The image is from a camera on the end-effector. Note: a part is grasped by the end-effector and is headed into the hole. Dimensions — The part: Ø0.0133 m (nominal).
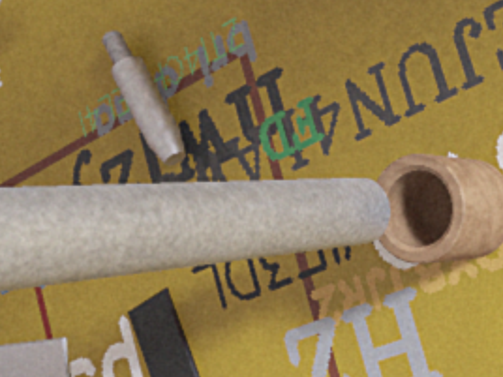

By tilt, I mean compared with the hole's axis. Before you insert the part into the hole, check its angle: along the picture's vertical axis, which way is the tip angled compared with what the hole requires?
Up

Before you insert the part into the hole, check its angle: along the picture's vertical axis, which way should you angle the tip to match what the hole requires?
Down

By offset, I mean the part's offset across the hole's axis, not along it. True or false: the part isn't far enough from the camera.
False
